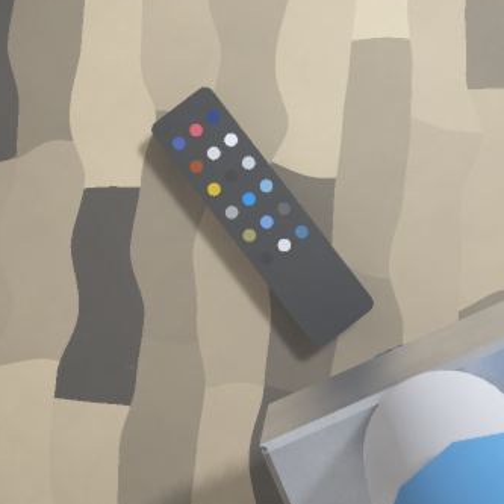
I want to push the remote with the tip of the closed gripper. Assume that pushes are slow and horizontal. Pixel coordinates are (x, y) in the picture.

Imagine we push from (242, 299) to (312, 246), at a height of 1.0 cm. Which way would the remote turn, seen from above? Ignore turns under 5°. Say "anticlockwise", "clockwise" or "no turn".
anticlockwise
